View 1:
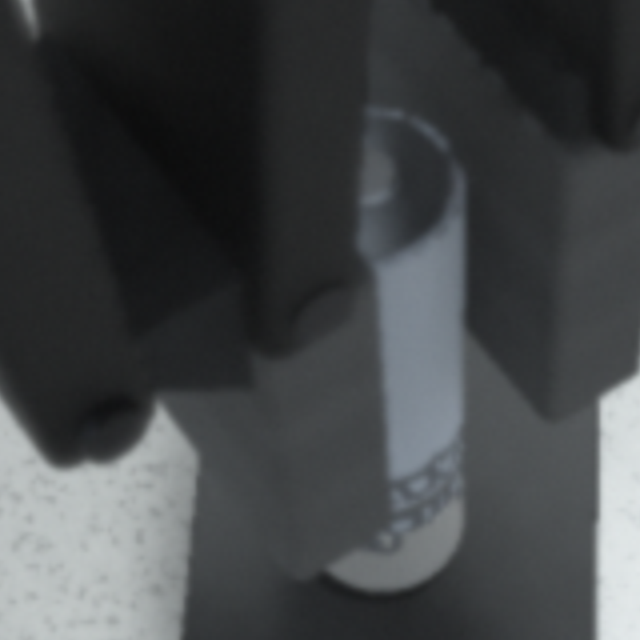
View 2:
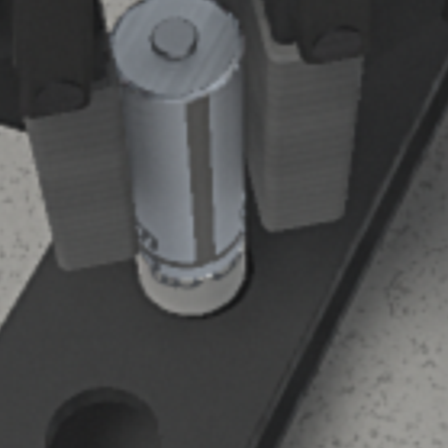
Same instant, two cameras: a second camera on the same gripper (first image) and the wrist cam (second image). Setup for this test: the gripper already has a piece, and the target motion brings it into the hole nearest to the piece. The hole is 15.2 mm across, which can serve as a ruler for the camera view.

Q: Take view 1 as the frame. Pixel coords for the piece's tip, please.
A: [384, 523]

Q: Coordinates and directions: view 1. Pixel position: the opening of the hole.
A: [376, 528]

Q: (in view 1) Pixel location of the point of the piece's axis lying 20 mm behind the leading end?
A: [377, 408]

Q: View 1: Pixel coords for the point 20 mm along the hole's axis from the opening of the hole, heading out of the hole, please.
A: [367, 415]

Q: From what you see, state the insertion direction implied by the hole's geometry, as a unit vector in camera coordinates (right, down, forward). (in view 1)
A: [0.08, 0.41, 0.91]

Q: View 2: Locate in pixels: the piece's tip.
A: [191, 268]

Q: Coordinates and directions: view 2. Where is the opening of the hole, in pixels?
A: [197, 268]

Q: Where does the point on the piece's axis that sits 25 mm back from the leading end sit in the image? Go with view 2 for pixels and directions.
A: [184, 170]

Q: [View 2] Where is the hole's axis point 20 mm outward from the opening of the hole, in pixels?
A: [193, 191]

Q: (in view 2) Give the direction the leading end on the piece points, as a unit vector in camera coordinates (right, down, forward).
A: [0.08, 0.41, 0.91]

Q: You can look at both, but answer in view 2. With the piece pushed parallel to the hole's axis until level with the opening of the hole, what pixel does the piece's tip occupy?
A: [191, 269]

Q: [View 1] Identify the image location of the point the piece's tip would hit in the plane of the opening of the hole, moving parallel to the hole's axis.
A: [384, 524]

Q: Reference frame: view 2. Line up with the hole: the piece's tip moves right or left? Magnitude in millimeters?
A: 0.8 mm right

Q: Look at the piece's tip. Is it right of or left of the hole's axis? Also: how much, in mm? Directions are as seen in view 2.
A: 0.8 mm left

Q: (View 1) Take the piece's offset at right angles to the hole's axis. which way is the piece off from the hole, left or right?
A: right

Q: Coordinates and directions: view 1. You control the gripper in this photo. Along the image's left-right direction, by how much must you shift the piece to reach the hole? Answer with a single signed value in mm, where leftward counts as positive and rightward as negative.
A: +0.7 mm
